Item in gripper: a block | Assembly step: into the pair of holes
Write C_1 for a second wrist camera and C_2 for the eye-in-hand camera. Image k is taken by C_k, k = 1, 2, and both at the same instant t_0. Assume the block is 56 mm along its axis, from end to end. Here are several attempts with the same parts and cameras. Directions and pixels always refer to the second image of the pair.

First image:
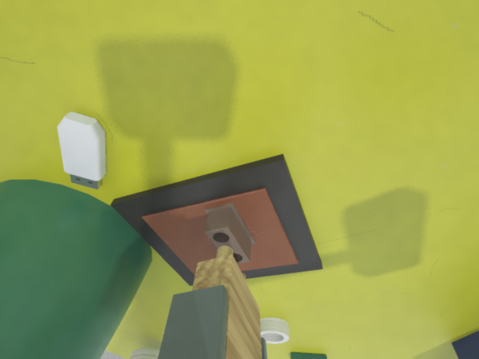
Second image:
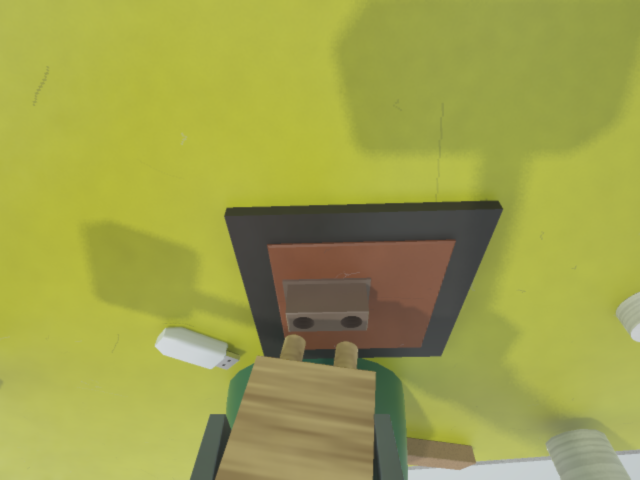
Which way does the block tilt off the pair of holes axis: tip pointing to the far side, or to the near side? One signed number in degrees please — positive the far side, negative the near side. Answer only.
7.2

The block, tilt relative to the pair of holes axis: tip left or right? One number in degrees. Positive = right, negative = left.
8.6

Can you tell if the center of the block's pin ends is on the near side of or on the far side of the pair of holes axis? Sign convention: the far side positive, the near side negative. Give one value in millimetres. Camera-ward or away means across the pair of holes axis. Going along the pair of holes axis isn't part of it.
-4.5
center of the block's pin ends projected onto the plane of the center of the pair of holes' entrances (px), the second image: [320, 316]
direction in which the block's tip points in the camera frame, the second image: [0.15, -0.60, 0.79]

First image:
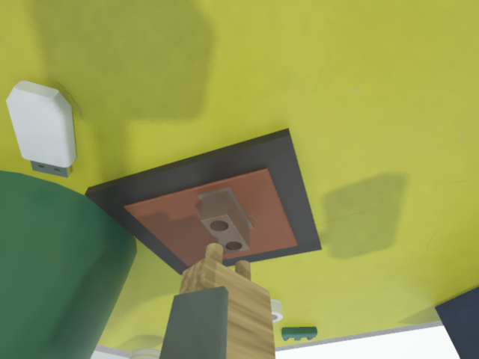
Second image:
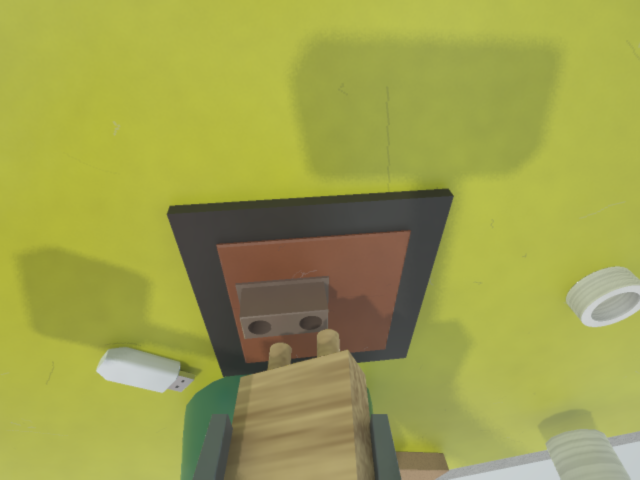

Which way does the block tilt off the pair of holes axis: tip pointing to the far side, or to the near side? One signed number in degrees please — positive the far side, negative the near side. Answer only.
1.8

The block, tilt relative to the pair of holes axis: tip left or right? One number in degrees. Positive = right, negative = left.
6.5

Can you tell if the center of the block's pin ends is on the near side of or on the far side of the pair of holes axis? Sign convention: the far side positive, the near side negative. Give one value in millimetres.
1.1
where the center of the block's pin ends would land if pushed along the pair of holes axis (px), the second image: [302, 325]
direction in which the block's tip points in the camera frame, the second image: [0.00, -0.63, 0.78]

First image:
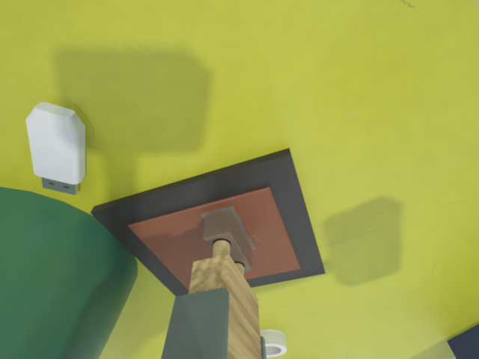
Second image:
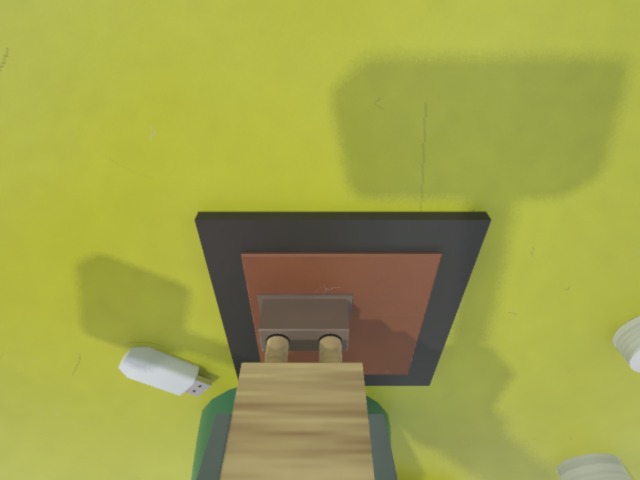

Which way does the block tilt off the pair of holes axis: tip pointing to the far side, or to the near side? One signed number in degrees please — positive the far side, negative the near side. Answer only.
0.0

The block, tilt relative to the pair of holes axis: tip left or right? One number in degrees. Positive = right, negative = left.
0.0

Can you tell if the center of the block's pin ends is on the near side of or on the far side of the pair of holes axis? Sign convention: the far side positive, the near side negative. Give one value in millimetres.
0.0
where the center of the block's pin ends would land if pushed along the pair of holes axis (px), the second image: [304, 341]
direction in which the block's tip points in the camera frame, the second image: [0.00, -0.63, 0.78]

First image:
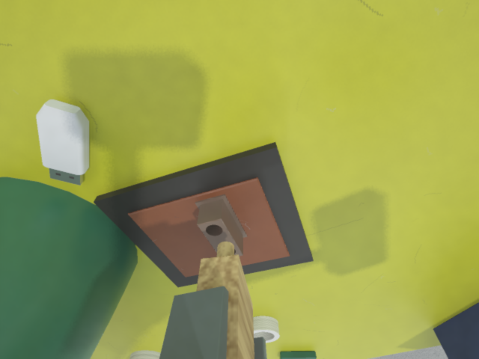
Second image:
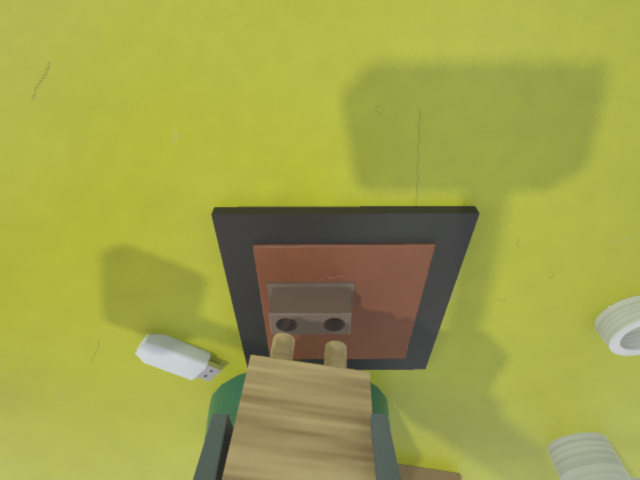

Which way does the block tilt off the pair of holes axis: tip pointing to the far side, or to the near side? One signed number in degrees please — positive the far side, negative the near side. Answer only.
1.1

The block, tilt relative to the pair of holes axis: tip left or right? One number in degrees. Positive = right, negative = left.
3.3

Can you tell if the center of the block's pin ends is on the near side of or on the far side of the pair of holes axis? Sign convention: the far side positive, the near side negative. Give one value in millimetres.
-5.2
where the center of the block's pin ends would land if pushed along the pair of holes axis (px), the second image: [310, 316]
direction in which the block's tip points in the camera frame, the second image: [0.05, -0.62, 0.78]
